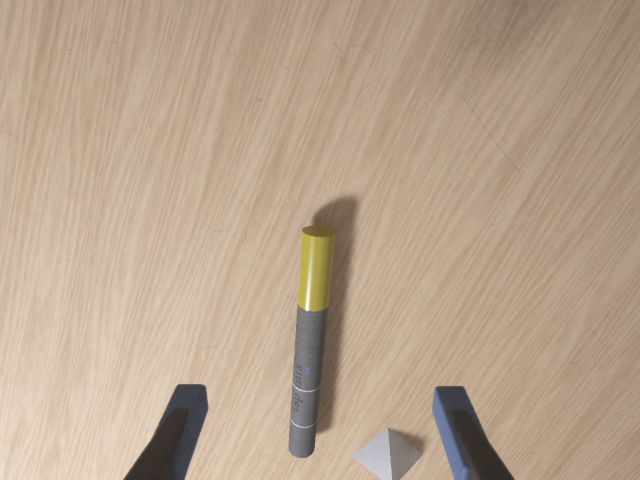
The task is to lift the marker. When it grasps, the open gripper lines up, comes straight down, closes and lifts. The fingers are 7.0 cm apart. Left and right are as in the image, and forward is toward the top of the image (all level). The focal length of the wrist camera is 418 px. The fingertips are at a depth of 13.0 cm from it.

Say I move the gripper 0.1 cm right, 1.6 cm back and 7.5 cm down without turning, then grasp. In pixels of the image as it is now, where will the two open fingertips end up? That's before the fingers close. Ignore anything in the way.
(250, 314) and (393, 315)

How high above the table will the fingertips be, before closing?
2.0 cm

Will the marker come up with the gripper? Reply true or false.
false

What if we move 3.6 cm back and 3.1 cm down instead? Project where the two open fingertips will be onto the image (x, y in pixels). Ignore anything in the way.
(235, 411) and (405, 412)

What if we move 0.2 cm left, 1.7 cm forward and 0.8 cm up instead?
(188, 368) and (440, 370)

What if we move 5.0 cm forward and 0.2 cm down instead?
(192, 243) and (448, 245)

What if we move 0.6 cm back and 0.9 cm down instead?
(216, 391) and (424, 393)

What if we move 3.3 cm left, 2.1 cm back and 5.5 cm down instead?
(170, 347) and (324, 348)

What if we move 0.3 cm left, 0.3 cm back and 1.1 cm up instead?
(188, 433) and (430, 435)

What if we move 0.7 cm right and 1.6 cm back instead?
(232, 436) and (447, 438)
